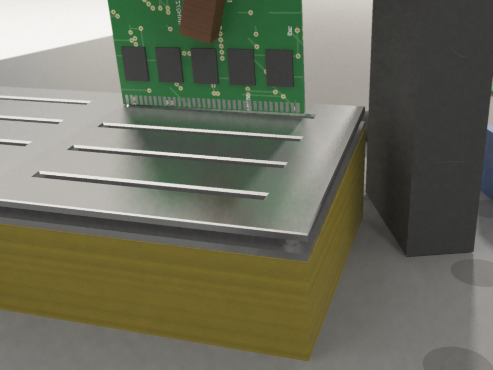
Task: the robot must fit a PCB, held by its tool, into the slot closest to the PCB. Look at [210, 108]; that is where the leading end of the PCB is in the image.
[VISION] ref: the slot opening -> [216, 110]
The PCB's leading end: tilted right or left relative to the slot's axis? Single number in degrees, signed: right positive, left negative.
1
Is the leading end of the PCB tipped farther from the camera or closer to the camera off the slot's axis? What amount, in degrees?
Closer, 1°
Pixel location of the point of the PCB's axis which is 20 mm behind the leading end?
[205, 55]
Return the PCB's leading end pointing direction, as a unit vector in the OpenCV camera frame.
[0.06, 0.90, 0.44]
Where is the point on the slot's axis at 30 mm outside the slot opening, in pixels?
[210, 30]
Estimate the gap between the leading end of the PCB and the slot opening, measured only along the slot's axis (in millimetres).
1 mm
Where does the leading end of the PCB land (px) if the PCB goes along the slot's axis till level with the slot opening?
[210, 110]
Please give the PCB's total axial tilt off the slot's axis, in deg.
1°
